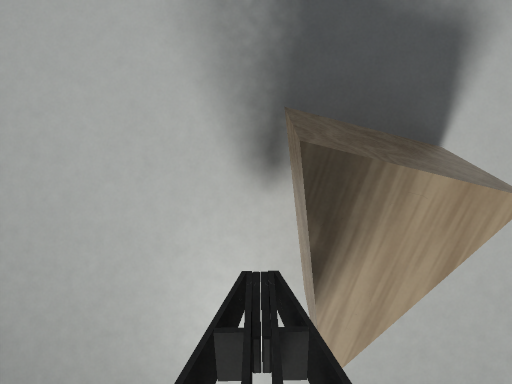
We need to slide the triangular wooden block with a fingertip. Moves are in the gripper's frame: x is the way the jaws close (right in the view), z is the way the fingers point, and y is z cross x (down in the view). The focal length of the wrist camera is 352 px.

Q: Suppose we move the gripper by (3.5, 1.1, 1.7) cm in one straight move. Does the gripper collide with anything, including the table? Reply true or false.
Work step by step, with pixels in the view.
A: Path of the gripper's tip: (260, 286) to (360, 279)
Height above the table: 2.9 cm to 1.2 cm
After 0.6 cm, a finger hits the triangular wooden block at (317, 302).
Answer: true

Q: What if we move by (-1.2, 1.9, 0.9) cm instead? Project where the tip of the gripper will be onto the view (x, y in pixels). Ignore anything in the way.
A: (224, 315)
